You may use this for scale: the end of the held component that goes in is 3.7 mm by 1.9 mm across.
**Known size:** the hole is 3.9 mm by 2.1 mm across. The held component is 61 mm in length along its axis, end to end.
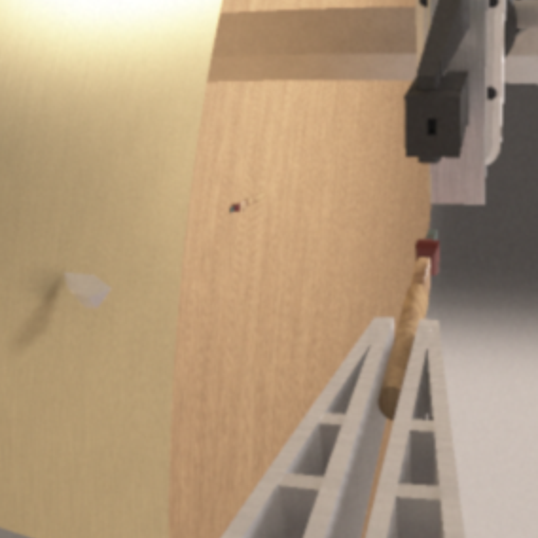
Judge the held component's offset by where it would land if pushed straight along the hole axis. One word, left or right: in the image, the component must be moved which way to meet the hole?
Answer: left
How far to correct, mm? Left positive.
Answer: 7.1 mm
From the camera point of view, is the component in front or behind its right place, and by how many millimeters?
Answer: Behind, 21.9 mm
